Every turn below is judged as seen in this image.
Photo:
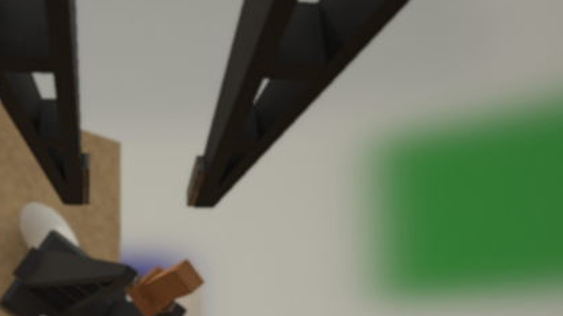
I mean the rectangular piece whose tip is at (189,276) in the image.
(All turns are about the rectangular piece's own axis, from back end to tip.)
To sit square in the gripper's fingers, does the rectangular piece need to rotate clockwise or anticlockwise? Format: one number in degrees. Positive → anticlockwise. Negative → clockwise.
16
